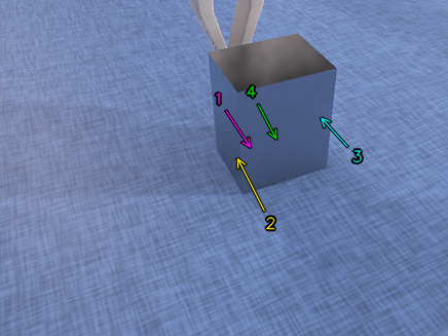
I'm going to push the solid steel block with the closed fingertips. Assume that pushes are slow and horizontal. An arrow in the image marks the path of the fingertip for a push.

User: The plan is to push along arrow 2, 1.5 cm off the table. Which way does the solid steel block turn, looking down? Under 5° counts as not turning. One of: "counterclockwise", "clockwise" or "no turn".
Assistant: clockwise
